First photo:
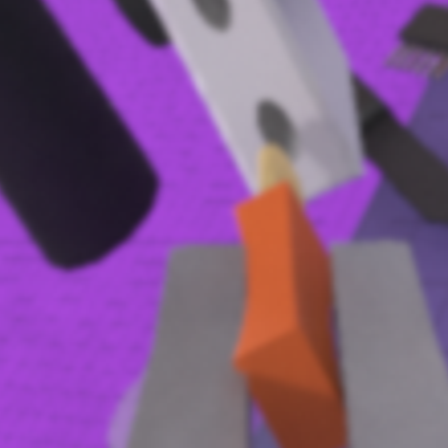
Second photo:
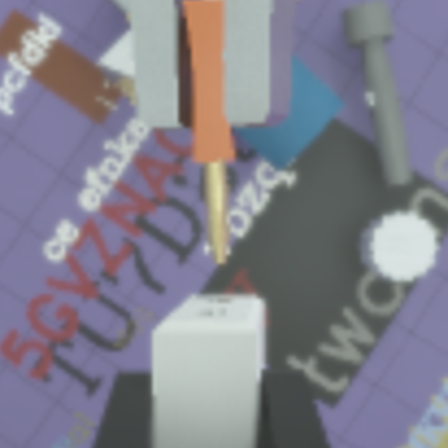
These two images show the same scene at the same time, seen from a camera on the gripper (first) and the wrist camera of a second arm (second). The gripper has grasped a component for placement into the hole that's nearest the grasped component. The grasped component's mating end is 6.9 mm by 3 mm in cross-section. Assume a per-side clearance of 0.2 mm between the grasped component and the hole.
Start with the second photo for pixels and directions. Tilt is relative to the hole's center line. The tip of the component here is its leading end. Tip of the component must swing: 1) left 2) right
1
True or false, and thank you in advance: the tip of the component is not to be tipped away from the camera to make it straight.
True
